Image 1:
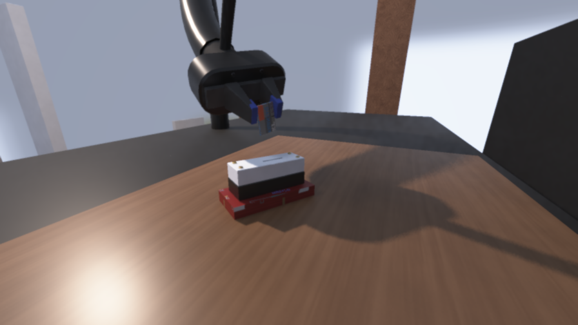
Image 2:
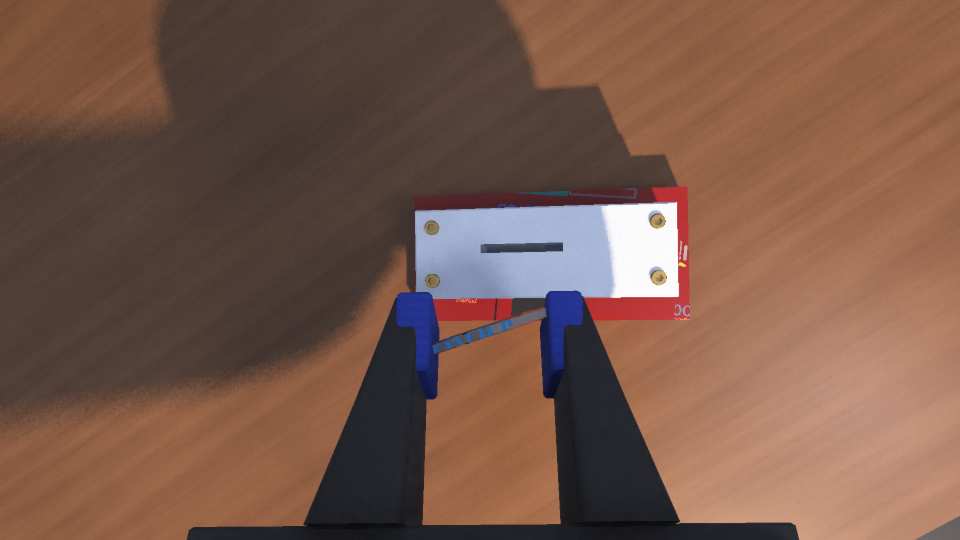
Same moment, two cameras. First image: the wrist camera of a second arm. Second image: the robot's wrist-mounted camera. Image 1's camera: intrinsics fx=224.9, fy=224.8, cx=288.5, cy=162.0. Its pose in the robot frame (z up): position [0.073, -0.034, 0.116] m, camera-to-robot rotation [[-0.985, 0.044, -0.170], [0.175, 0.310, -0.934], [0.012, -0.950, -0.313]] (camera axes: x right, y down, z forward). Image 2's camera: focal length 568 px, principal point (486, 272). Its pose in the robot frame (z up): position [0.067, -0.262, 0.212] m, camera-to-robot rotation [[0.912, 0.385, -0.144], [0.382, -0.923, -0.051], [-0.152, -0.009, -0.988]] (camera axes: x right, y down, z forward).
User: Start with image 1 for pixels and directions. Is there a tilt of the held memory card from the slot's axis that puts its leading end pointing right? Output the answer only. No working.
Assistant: yes
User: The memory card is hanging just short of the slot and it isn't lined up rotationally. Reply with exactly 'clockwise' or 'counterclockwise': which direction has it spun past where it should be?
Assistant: counterclockwise
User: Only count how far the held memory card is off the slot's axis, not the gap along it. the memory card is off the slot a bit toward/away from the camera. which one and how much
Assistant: away, 21.9 mm
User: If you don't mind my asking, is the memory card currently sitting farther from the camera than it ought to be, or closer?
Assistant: farther
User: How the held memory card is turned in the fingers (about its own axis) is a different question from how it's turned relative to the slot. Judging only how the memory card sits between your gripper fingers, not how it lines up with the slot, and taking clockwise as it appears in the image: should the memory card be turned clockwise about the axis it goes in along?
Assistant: Yes
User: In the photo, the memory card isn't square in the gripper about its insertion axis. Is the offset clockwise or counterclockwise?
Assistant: Counterclockwise
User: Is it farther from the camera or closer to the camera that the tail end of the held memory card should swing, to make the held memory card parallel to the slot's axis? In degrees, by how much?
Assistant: farther, 8°
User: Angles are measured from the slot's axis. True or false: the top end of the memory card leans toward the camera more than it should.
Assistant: True
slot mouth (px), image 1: (273, 159)
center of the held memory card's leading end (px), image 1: (268, 132)
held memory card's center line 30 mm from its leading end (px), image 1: (264, 105)
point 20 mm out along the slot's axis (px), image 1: (273, 141)
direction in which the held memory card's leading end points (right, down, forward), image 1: [0.07, 0.89, 0.44]
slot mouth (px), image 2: (521, 247)
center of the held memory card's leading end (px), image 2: (489, 328)
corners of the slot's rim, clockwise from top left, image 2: (480, 244), (563, 242), (563, 251), (480, 253)
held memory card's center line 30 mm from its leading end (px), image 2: (489, 330)
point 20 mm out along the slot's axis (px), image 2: (514, 243)
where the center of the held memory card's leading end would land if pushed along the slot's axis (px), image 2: (501, 320)
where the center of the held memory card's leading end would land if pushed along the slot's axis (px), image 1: (268, 153)
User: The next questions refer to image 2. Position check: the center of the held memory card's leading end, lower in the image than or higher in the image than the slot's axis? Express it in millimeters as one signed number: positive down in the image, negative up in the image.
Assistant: 21.7
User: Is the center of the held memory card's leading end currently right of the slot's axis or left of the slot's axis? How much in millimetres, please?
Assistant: left, 5.9 mm
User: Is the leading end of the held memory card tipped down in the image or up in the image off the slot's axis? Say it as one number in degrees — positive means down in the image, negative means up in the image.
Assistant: 4
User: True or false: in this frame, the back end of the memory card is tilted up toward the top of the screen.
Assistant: True
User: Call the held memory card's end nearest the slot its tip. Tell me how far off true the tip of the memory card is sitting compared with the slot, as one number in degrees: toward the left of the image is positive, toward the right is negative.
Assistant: 8°
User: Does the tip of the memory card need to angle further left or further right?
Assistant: Further right
